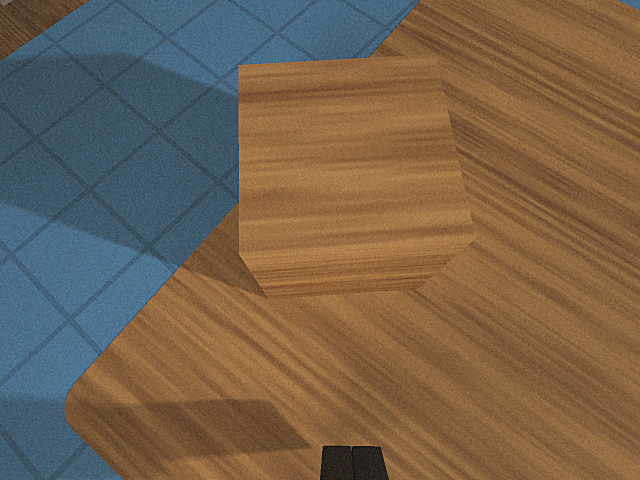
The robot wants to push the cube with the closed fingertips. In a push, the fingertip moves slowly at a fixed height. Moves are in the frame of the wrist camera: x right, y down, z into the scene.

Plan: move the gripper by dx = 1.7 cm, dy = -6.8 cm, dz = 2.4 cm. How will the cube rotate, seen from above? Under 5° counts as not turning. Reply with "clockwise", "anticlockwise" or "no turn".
anticlockwise

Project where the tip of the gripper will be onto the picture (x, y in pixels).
[392, 237]
